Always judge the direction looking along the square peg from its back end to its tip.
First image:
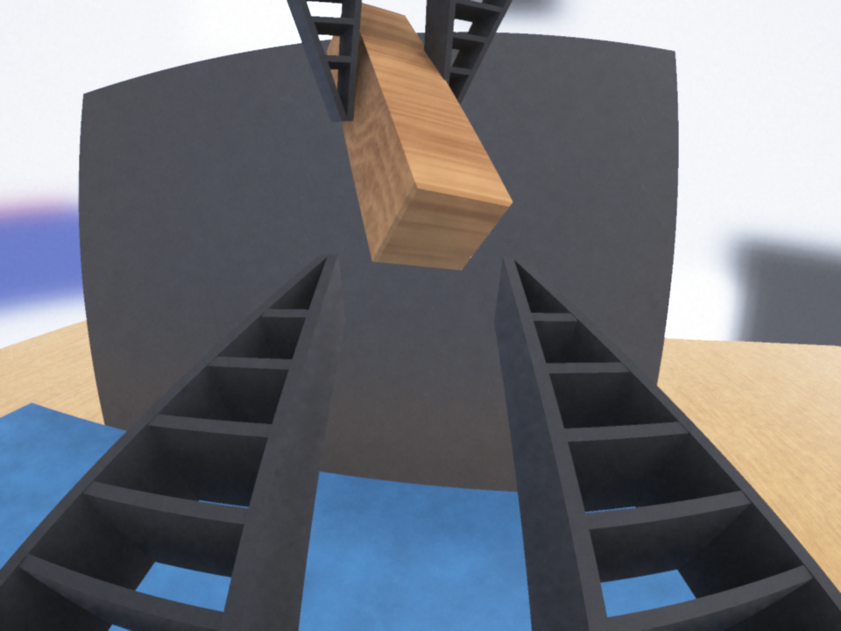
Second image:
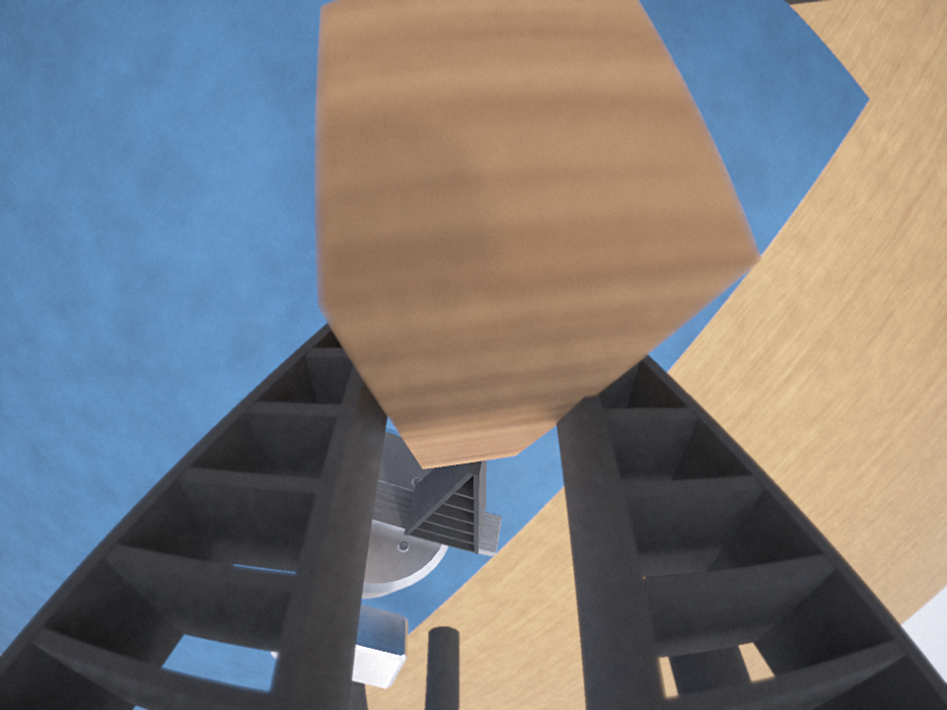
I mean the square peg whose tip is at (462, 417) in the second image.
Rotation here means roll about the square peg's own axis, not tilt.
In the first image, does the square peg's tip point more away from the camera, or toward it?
Toward
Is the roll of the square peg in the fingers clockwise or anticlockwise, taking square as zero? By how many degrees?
9 deg anticlockwise
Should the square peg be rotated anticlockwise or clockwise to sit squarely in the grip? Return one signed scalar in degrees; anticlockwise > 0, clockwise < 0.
-9
